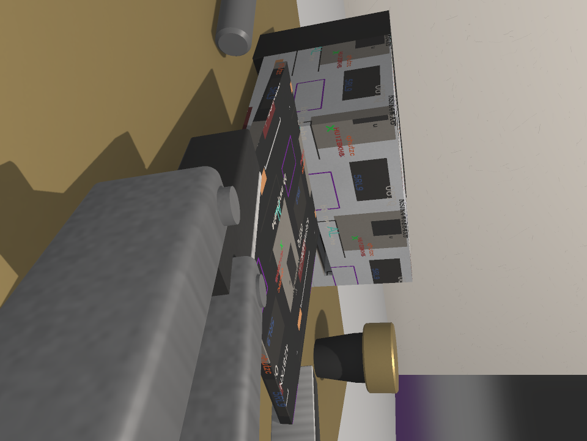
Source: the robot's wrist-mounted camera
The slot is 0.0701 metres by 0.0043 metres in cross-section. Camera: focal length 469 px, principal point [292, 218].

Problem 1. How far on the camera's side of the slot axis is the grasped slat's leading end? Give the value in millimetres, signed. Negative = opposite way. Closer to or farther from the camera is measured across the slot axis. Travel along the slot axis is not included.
39.9
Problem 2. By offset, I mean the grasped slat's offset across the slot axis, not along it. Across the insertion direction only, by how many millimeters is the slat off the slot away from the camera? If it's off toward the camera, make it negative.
-39.9 mm
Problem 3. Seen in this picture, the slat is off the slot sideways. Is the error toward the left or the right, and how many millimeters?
Toward the left, 8.3 mm
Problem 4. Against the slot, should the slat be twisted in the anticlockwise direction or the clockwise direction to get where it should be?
anticlockwise
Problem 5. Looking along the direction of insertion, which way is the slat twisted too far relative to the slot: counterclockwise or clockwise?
clockwise
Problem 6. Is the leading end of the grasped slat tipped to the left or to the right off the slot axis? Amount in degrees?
right, 2°
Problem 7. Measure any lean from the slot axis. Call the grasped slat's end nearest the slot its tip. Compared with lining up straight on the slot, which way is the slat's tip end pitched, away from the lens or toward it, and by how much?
Away from the lens, 6°
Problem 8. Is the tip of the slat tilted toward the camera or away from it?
away
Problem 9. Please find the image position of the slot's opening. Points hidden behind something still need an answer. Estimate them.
[313, 226]
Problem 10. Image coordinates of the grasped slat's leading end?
[300, 156]
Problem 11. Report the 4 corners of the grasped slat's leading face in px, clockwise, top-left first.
[275, 62], [287, 60], [319, 229], [310, 229]
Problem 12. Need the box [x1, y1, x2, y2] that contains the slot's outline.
[287, 162, 333, 275]
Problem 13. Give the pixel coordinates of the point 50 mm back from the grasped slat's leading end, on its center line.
[278, 258]
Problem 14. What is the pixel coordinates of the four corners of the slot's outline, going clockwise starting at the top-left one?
[287, 163], [299, 162], [333, 275], [324, 275]
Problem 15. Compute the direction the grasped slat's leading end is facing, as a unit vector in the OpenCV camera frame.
[0.13, -0.65, 0.75]
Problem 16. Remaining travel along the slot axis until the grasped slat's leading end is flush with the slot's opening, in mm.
3.9 mm
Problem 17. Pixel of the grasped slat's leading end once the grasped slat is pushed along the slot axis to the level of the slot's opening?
[301, 149]
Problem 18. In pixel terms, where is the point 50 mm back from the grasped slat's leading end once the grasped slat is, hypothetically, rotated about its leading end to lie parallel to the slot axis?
[282, 271]
